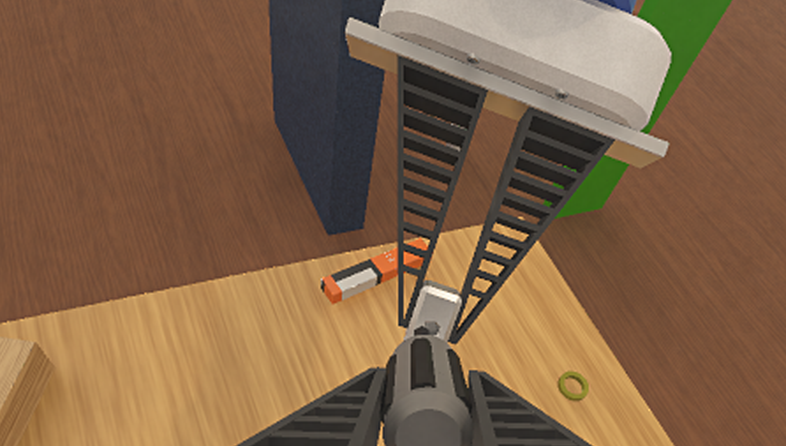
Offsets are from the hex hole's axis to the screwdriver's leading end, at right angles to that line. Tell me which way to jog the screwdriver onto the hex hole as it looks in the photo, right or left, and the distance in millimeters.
Right, 3.4 millimeters
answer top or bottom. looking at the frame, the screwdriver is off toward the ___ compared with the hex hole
top
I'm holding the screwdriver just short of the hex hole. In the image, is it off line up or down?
up
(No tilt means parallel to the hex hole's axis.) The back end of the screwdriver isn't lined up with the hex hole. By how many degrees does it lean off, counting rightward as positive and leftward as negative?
+2°
